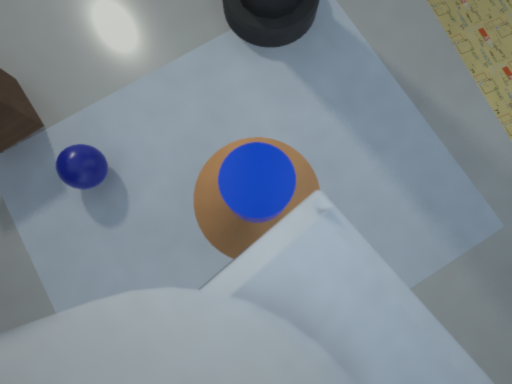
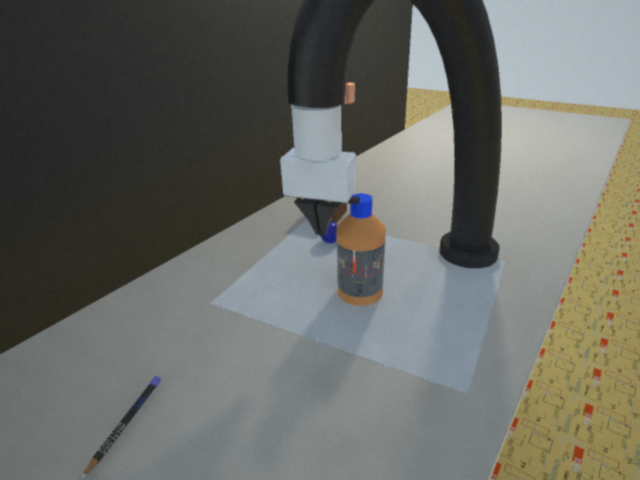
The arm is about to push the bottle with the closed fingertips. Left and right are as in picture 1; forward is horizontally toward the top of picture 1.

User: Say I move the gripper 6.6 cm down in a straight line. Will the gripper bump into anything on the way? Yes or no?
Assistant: Yes
